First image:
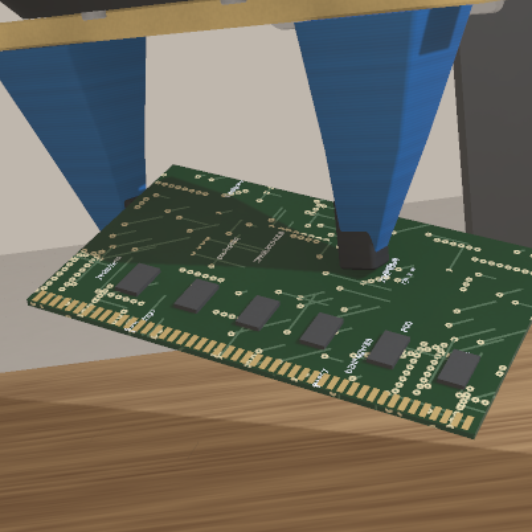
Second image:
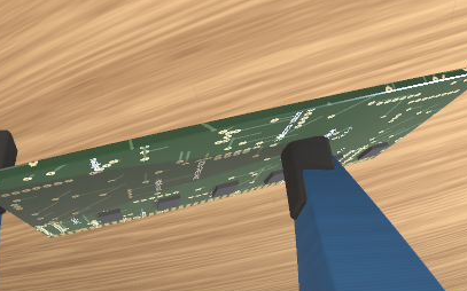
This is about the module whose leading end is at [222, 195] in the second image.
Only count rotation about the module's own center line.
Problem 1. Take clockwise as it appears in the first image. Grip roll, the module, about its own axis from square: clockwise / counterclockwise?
clockwise
